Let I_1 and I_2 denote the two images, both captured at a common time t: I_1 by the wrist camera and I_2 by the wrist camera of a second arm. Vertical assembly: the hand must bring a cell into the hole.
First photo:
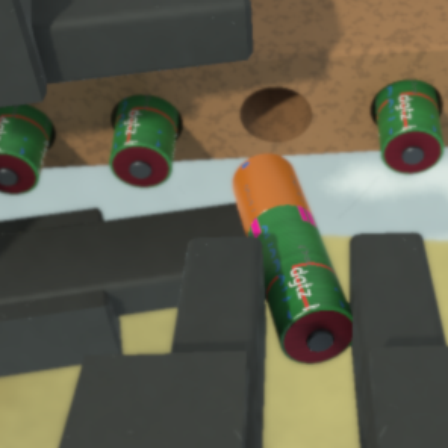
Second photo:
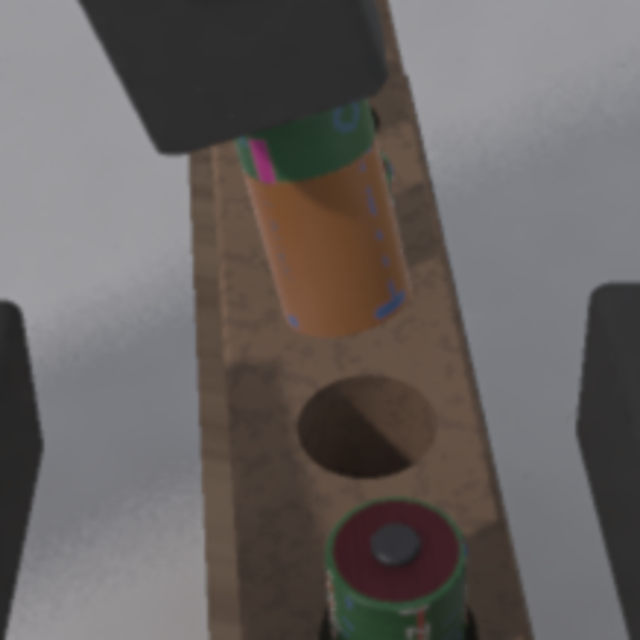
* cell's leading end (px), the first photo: [263, 180]
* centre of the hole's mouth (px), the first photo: [276, 115]
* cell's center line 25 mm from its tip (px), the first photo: [288, 250]
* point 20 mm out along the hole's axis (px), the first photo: [275, 175]
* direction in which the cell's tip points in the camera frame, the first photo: [-0.23, -0.64, 0.74]
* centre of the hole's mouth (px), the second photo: [367, 425]
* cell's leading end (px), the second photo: [348, 303]
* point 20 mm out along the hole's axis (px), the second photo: [361, 306]
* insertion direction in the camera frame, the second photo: [0.07, 0.70, 0.71]
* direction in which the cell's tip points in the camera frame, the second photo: [0.24, 0.82, 0.52]
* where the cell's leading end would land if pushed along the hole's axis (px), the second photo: [356, 441]
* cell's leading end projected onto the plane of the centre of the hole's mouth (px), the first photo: [265, 110]
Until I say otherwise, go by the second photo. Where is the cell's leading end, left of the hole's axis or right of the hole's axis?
left
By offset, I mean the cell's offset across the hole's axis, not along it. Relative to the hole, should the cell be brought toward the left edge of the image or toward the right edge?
It should be brought toward the right edge.
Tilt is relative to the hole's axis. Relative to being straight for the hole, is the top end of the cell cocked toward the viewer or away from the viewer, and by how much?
Away from the viewer, 13°
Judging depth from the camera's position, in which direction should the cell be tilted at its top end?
Toward the camera's position
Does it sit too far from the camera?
No.
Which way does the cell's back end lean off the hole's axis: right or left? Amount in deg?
10° left
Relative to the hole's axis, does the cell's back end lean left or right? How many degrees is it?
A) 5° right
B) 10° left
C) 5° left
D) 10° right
B
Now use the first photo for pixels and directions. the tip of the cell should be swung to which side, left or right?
right
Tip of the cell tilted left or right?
Left
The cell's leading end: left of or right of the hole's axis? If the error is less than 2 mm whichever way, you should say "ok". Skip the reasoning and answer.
left
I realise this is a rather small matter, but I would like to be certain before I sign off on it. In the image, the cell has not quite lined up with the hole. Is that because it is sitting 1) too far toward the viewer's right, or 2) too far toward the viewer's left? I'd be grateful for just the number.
2
